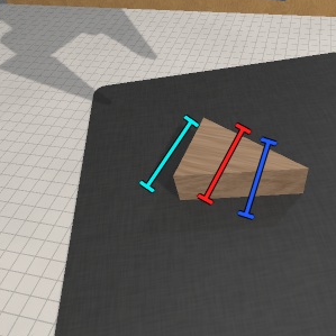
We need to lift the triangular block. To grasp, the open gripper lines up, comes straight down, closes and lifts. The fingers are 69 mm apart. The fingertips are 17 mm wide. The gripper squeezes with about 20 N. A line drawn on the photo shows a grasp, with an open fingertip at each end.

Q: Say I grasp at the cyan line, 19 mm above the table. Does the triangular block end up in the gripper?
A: No.
